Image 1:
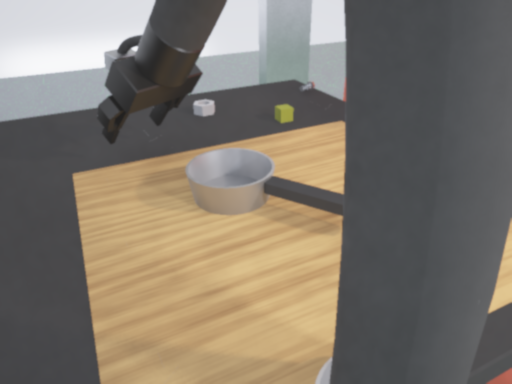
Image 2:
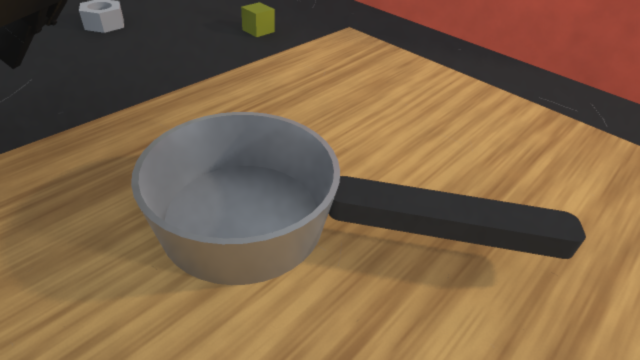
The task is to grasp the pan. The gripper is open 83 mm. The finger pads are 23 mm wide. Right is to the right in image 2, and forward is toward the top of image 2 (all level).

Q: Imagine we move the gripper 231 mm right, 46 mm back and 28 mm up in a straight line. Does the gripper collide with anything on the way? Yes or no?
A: No
